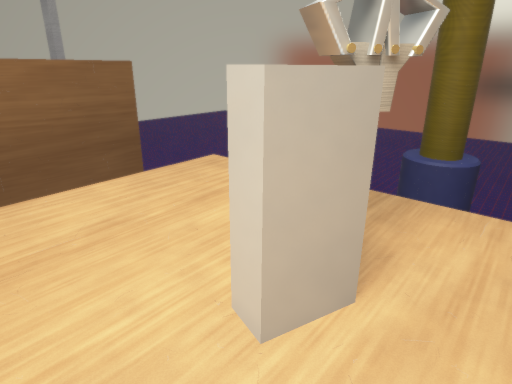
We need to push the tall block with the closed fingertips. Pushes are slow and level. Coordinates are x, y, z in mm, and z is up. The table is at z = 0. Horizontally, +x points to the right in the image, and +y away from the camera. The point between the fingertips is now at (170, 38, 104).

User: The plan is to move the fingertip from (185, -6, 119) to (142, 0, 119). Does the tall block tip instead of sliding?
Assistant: Yes
